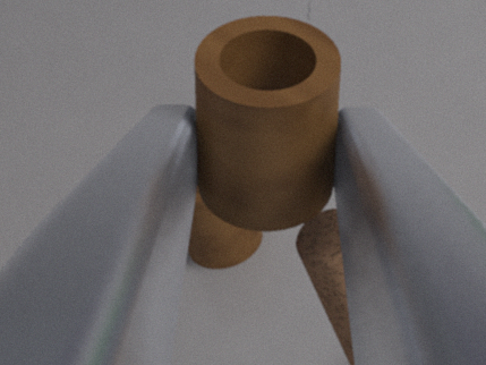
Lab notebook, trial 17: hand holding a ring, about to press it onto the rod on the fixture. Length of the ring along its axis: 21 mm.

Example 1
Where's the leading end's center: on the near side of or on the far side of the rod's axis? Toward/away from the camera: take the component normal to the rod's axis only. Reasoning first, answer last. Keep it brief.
Leading end at (265, 182), rod at (328, 232)
Gap along the axis ≈ 9.5 mm
Pushed straight on, it lands at (287, 228)
Its miss has a component of 21.4 px to the far side
Scale that way ≈ 5.51 px/mm
Offset = 21.4 / 5.51 = 3.9 mm
Answer: Far side
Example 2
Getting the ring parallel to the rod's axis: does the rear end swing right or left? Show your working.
Leading end at (265, 182)
20 mm back along its center line: (267, 63)
If it were straight, that would be at (215, 74)
The difference has a component of 51.9 px right
At about 8.21 px/mm, that's 51.9 / 8.21 = 6.3 mm
Its rear end leans asin(6.3 / 20) = 18° that way, so its leading end points left
Answer: Left
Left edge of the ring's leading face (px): (200, 196)
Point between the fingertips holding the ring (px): (266, 148)
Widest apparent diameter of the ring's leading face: 135 px
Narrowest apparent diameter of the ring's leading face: 96 px
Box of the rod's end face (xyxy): [300, 209, 357, 257]
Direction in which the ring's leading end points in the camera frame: [-0.03, 0.83, 0.56]
